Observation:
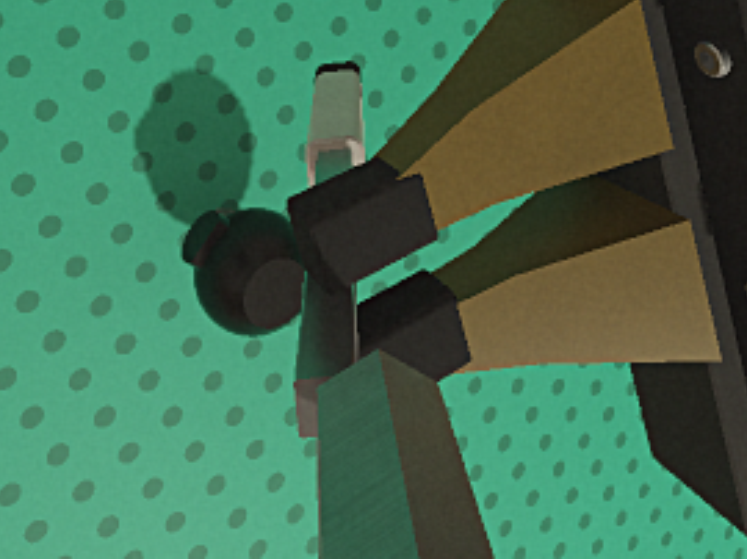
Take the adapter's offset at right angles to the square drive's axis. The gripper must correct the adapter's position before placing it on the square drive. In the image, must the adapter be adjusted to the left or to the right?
To the left
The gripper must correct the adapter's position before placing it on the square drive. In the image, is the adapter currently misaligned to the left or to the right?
To the right
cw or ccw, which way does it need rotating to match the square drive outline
cw
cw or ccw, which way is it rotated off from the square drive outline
ccw
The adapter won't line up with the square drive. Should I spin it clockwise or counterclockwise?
Spin it 24° clockwise.
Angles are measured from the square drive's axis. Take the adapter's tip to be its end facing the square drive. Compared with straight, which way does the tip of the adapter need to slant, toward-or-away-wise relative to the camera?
Toward the camera
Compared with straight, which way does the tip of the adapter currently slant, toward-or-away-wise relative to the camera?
Away from the camera
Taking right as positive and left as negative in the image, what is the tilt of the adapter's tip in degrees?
-3°
